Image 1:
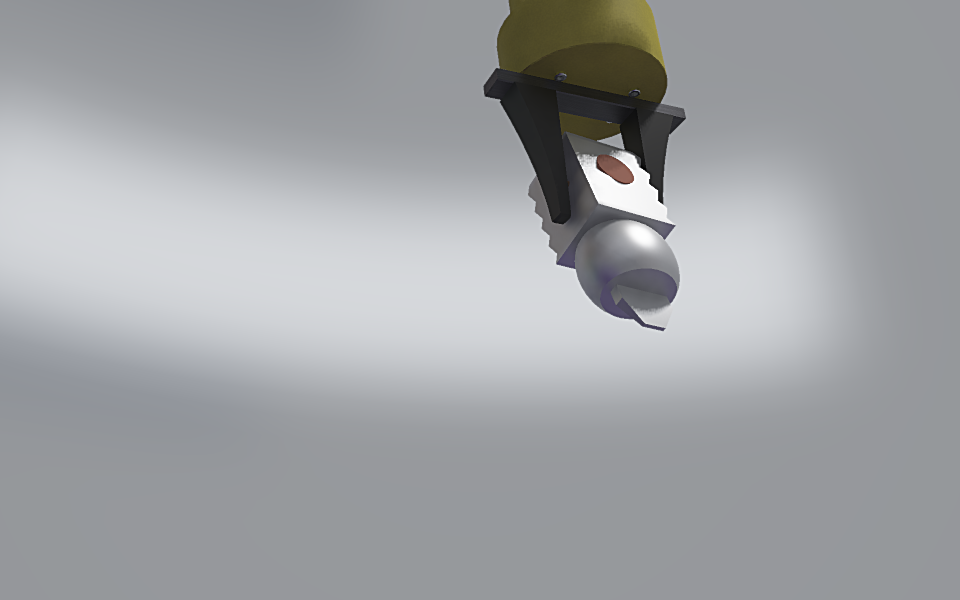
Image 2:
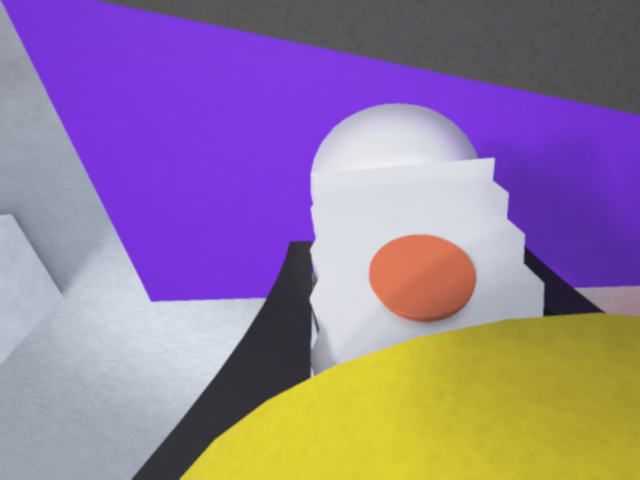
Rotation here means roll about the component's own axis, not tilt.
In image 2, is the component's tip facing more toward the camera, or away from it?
Away
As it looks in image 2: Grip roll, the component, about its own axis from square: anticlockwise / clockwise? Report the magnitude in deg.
6° anticlockwise
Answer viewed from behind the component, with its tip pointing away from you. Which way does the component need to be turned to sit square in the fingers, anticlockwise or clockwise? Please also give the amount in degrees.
6° clockwise
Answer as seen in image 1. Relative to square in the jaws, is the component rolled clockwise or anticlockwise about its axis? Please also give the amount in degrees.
6° clockwise
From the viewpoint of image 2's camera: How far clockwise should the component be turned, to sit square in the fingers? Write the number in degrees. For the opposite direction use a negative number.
6
